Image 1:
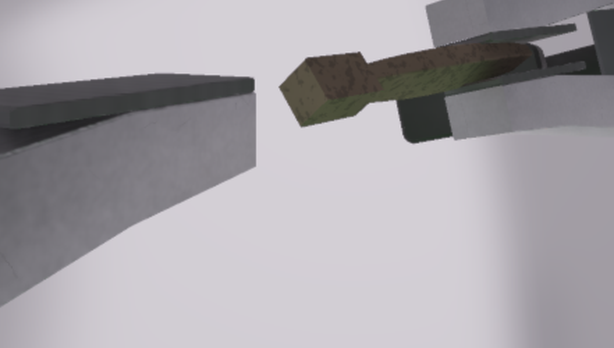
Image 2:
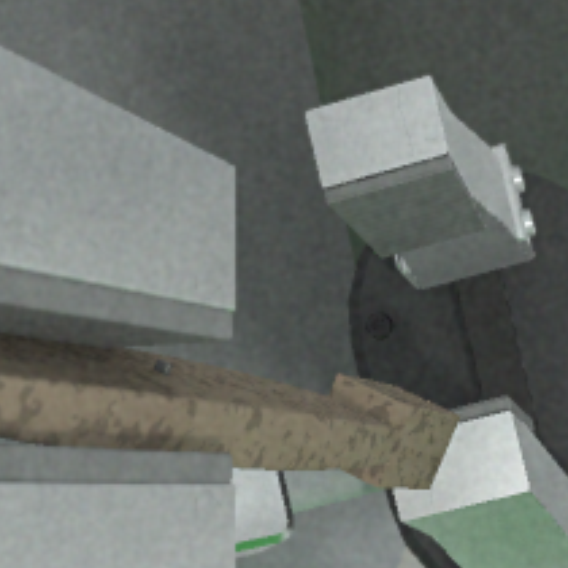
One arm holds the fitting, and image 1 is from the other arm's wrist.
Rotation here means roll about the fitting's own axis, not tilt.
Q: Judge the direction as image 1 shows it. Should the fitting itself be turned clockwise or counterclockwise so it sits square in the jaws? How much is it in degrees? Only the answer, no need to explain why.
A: 24° clockwise
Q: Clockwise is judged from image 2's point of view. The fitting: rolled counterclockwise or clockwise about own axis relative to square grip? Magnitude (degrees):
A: 24° clockwise
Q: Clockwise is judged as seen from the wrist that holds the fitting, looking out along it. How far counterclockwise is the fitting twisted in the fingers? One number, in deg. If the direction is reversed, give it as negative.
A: -24
